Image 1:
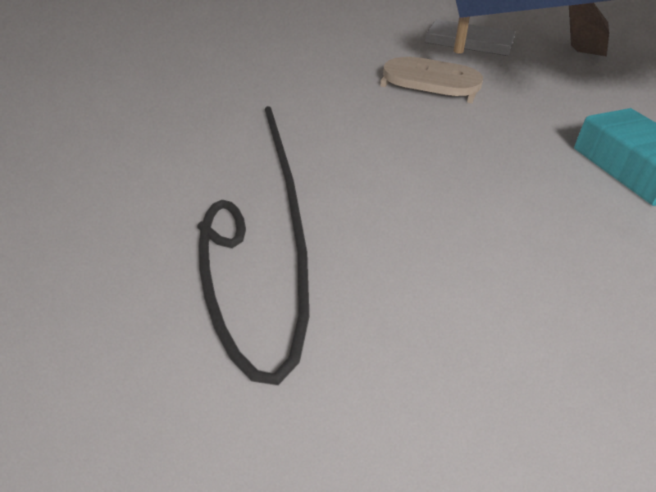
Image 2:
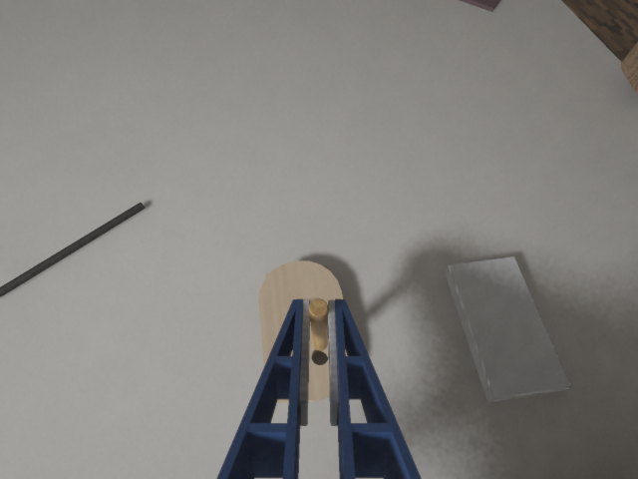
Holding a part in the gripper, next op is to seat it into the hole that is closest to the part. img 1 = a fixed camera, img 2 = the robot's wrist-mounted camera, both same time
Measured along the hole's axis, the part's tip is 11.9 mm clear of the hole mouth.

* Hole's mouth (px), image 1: (457, 72)
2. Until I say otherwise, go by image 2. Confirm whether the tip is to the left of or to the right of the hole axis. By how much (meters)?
0.0001 m left
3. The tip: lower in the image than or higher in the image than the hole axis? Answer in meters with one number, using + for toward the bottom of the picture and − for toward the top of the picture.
-0.0018
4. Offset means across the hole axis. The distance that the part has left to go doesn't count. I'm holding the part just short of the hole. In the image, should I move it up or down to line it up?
down
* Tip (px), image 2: (320, 343)
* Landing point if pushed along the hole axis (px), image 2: (319, 352)
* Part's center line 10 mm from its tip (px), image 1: (461, 33)
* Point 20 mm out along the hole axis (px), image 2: (320, 341)
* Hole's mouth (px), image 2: (319, 356)
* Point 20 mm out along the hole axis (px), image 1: (464, 37)
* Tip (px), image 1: (458, 51)
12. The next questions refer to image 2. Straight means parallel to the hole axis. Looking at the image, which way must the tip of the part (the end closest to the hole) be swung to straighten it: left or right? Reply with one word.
left
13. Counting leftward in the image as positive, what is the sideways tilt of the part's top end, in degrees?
1.8°
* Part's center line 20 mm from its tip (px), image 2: (319, 324)
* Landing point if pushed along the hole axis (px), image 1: (454, 72)
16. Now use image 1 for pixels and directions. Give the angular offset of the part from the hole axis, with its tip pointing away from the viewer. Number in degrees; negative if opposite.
1.6
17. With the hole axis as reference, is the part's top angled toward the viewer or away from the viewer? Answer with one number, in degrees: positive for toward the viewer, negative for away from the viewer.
1.6
